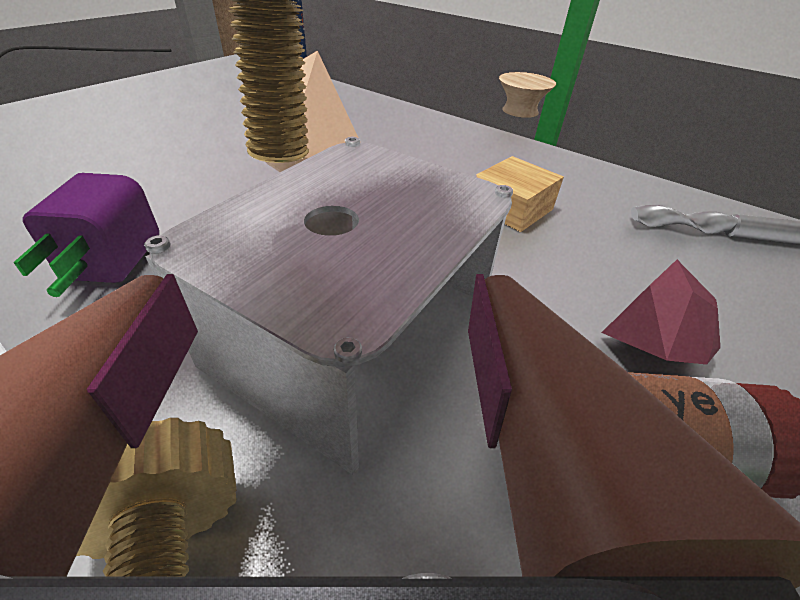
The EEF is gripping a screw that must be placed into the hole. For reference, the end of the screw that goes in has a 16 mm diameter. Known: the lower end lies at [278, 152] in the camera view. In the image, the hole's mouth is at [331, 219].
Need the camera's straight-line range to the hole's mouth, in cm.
13.7 cm

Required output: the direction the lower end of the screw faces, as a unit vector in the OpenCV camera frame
[-0.09, 0.79, 0.61]

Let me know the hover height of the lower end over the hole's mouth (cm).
2.4

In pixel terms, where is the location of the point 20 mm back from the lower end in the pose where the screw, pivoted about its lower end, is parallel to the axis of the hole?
[265, 68]

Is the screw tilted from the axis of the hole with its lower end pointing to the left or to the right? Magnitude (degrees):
4 degrees left

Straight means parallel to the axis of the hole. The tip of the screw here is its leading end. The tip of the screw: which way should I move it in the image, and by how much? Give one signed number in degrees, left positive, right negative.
-4°

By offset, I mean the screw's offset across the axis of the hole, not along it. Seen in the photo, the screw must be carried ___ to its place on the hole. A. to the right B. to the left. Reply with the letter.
A

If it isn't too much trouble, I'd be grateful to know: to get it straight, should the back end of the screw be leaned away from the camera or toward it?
Toward

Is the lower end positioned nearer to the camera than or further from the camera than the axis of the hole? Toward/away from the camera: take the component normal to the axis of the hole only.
Nearer

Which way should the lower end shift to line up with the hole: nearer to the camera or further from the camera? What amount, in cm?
0.4 cm further
